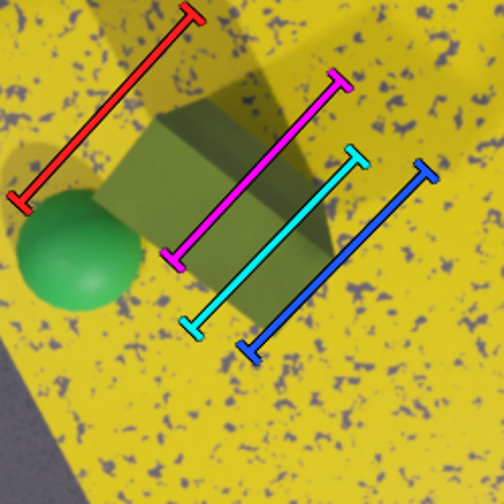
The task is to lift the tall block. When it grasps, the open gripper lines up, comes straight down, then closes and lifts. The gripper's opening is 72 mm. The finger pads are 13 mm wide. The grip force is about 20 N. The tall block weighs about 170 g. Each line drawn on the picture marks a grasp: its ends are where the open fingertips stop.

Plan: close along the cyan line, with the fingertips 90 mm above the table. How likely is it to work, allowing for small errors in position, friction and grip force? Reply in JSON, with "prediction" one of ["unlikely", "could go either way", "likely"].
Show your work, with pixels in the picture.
Open fingertips: (191, 328) and (357, 156)
Way in: clear.
The fingers overlap it by 35 mm from their tips.
Width at the pads: 25 mm
Once gripped, the pads press on it about 5° from head-on.
Weight: about 170 g
Center of mass: (232, 192), 18 mm horizontally from the middle of where it's gripped
The pads can hold that.
Answer: {"prediction": "likely"}
